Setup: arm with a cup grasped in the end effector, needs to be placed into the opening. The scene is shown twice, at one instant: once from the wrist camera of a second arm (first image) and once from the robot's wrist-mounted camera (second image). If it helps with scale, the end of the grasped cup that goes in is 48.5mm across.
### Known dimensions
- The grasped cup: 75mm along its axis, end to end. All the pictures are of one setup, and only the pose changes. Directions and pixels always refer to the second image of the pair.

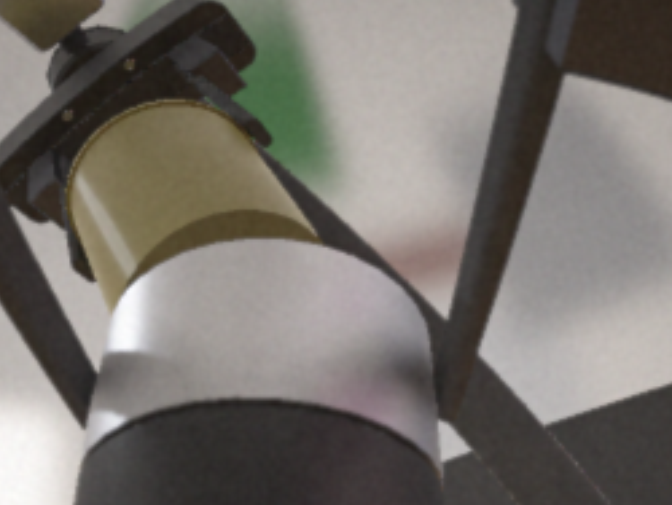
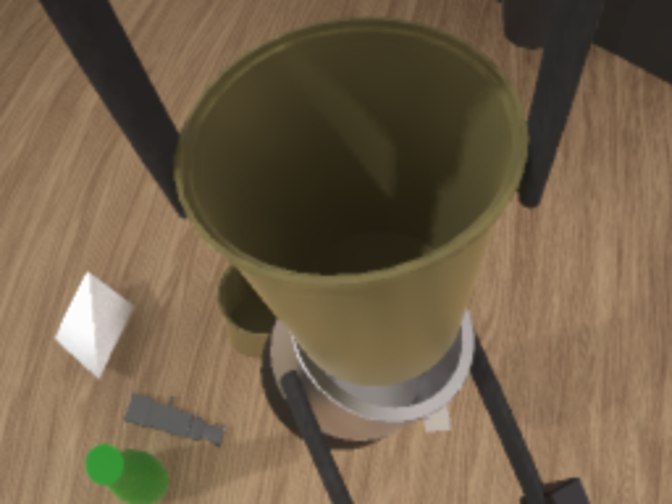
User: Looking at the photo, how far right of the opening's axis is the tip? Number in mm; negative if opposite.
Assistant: -10
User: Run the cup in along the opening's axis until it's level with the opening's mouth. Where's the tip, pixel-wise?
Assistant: [358, 323]
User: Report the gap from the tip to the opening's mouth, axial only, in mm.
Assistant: 16 mm

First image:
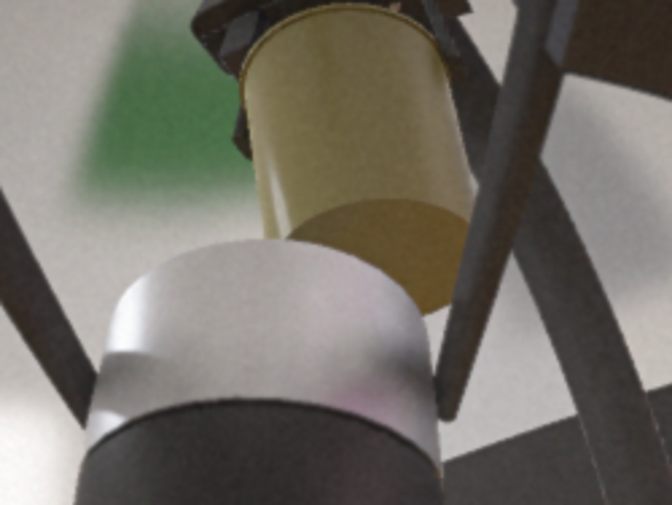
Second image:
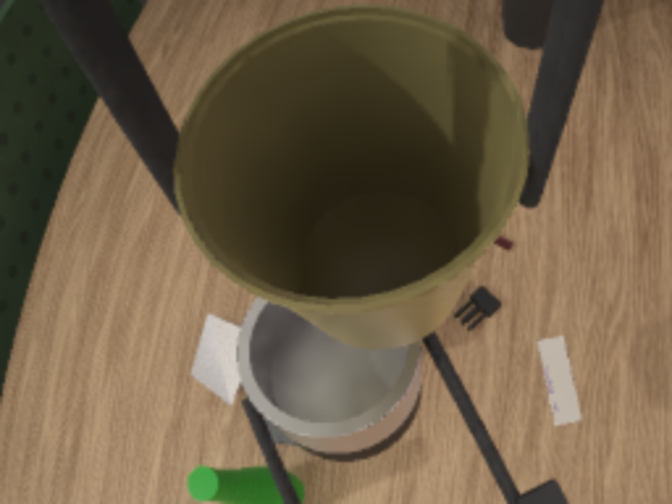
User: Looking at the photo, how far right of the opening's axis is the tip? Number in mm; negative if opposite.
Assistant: 22
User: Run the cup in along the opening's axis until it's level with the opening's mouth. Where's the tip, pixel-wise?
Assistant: [385, 306]
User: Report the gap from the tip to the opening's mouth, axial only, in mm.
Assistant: 29 mm

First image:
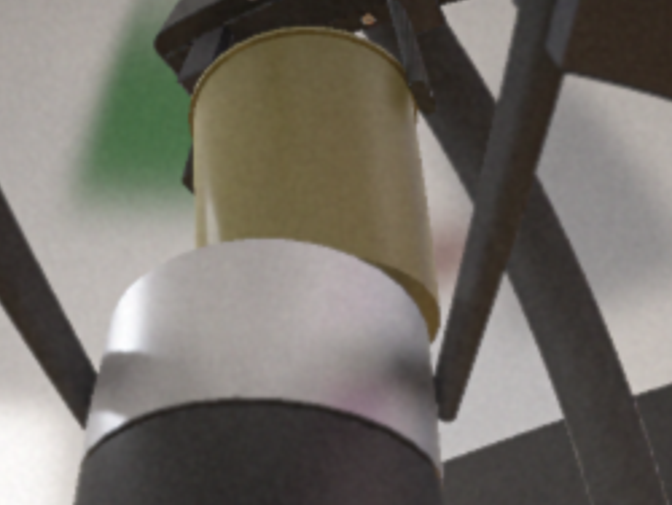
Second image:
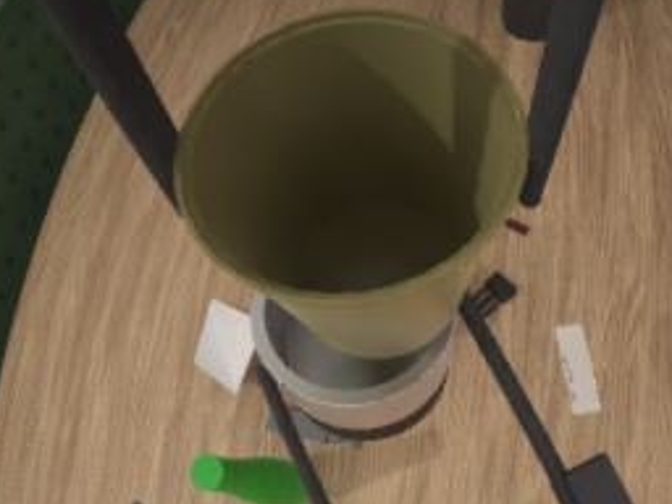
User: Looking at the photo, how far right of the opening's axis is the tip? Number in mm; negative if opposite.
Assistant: 9
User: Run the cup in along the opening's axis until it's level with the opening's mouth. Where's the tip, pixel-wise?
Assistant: [380, 286]
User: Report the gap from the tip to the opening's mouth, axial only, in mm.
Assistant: 7 mm

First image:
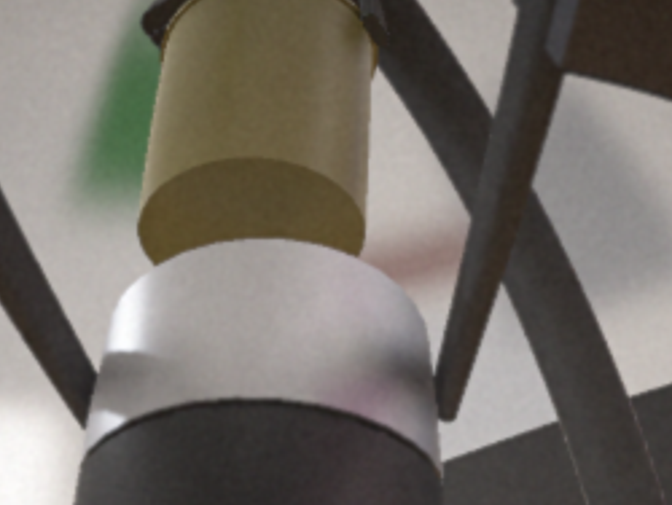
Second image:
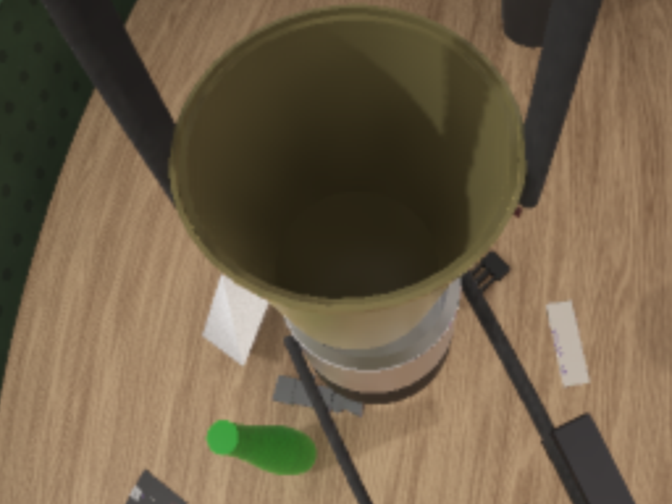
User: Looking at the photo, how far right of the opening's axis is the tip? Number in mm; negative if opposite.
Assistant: -3
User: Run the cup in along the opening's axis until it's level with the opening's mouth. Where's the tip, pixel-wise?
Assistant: [364, 304]
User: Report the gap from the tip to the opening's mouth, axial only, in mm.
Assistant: 30 mm
